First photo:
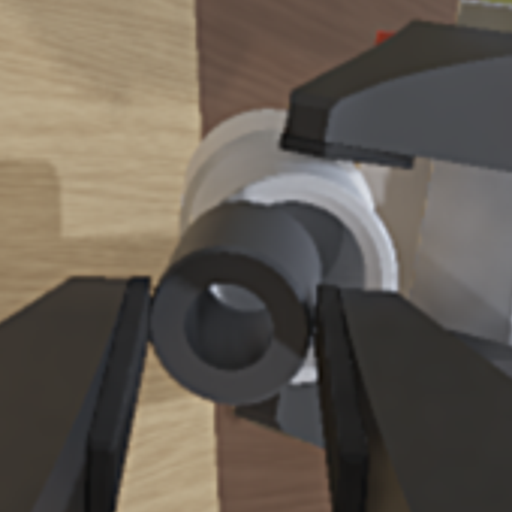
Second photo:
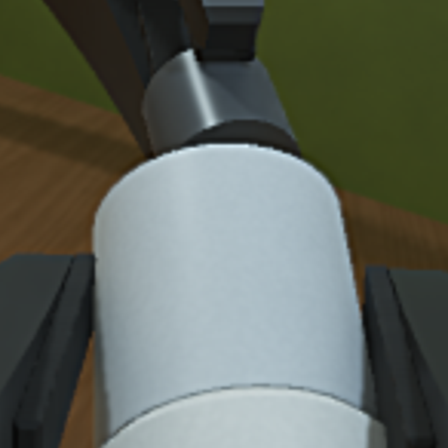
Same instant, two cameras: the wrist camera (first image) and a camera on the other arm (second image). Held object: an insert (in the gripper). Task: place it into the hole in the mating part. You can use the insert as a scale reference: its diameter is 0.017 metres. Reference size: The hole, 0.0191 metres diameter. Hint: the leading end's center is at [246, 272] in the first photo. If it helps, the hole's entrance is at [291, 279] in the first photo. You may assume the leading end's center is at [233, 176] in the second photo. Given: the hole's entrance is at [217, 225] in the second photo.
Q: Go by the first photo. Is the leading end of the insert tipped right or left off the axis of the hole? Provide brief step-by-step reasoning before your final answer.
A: Leading end at [246, 272]
10 mm back along its center line: [235, 306]
If it were straight, that would be at [250, 297]
The difference has a component of 14.9 px left
At about 9.43 px/mm, that's 14.9 / 9.43 = 1.6 mm
Its back end leans asin(1.6 / 10) = 9° that way, so its leading end points right
Answer: right
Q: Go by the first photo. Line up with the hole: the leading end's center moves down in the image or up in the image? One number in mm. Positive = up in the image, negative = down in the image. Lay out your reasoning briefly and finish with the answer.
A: Leading end at [246, 272], hole at [291, 279]
Gap along the axis ≈ 12.7 mm
Pushed straight in, it lands at [243, 246]
Its miss has a component of 33.7 px up in the image
Scale that way ≈ 7.99 px/mm
Offset = 33.7 / 7.99 = 4.2 mm
Answer: -4.2
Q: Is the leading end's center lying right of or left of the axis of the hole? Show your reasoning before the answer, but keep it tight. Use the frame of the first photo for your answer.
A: Leading end at [246, 272], hole at [291, 279]
Gap along the axis ≈ 12.7 mm
Pushed straight in, it lands at [243, 246]
Its miss has a component of 48.7 px left
Scale that way ≈ 8.01 px/mm
Offset = 48.7 / 8.01 = 6.1 mm
Answer: left
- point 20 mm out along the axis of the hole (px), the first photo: [305, 328]
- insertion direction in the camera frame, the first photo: [-0.01, -0.04, 1.00]
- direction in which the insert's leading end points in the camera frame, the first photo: [0.15, -0.14, 0.98]
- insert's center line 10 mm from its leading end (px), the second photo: [216, 124]
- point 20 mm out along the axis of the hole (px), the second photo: [204, 93]
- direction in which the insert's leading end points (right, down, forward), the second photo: [0.21, 0.52, -0.83]
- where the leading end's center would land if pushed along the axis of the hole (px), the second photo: [243, 263]
